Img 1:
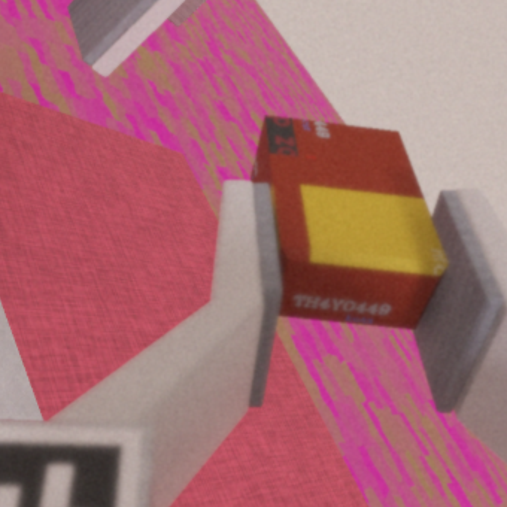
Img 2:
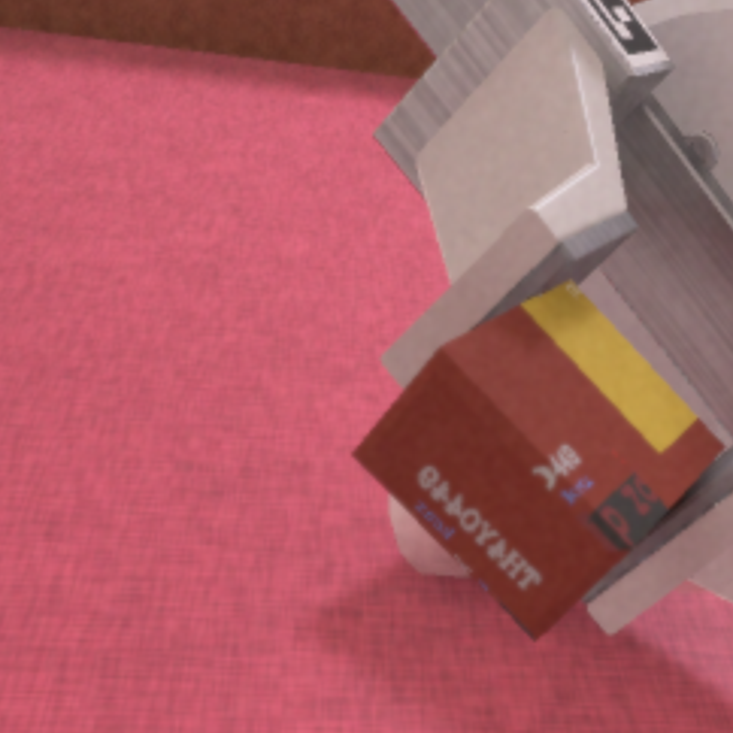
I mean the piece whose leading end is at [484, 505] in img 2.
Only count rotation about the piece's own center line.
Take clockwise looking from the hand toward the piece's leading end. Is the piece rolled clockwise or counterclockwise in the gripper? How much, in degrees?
5 degrees clockwise
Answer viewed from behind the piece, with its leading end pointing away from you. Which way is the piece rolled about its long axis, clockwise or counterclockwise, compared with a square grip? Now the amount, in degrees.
5 degrees clockwise
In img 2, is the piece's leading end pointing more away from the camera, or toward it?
Toward
